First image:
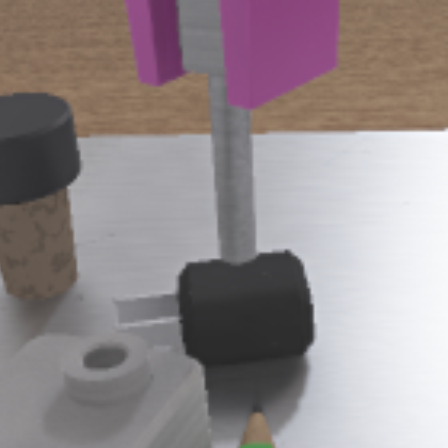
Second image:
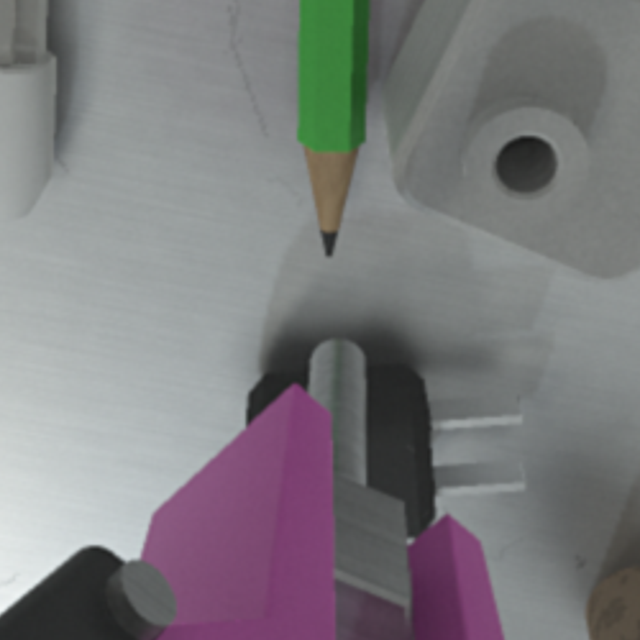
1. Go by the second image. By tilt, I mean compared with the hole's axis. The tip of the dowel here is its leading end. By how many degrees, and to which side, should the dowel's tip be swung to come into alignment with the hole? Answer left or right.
1.6 degrees, left
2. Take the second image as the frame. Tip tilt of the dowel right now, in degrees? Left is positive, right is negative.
-1.6°
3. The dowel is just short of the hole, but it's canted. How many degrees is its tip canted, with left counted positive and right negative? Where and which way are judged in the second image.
-1.6°
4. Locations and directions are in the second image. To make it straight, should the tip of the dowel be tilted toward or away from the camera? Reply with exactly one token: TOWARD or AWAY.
TOWARD
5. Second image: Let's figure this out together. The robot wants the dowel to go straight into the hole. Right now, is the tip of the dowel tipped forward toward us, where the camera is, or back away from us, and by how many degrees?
Back away from us, 2.6 degrees.
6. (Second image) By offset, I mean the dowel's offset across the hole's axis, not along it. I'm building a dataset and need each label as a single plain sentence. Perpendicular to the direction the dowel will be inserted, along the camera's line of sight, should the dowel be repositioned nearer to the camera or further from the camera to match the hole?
It should be repositioned nearer to the camera.
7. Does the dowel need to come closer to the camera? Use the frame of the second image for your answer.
Yes.
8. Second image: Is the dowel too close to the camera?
No.
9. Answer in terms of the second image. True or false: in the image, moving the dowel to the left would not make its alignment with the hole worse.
False
